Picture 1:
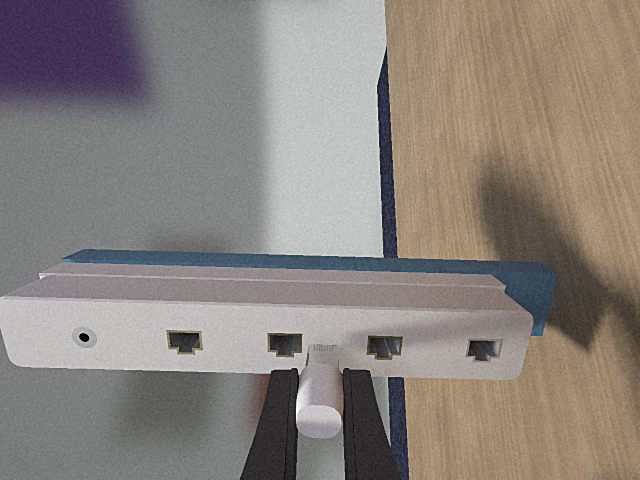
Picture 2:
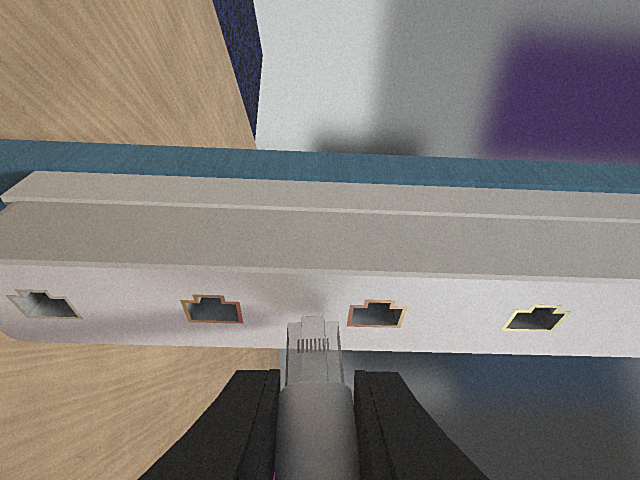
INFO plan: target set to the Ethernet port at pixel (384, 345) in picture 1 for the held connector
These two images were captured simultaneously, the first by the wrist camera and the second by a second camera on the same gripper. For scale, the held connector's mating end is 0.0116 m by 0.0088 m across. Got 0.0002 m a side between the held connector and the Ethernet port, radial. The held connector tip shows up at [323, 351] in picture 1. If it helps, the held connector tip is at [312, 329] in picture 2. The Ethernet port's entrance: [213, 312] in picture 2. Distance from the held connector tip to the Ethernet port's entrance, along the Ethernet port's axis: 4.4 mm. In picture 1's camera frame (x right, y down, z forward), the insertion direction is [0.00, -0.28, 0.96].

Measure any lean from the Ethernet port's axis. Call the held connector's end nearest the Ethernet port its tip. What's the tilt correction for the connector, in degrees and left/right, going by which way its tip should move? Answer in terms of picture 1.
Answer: 3° left

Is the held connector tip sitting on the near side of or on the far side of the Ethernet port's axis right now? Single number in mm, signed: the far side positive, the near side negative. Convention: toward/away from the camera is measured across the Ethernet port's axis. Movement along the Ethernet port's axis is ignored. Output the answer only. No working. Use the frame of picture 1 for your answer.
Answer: -4.4

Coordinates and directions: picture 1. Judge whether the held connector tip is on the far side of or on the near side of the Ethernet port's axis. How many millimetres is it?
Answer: 4.4 mm to the near side

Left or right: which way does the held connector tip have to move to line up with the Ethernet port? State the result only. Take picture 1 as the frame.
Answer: Right

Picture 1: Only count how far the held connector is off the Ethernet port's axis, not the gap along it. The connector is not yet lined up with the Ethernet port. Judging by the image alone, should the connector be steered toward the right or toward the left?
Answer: Toward the right
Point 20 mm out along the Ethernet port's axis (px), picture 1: [395, 380]
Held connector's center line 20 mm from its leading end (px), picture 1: [320, 389]
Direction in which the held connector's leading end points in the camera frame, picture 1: [0.05, -0.27, 0.96]
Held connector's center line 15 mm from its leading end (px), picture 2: [315, 394]
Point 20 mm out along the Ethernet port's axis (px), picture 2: [186, 396]
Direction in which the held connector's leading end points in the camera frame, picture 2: [-0.05, -0.65, 0.76]
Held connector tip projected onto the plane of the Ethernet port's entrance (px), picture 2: [313, 313]
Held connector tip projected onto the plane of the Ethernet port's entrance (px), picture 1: [323, 345]

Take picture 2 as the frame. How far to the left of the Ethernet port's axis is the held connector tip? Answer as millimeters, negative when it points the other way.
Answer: -24.1
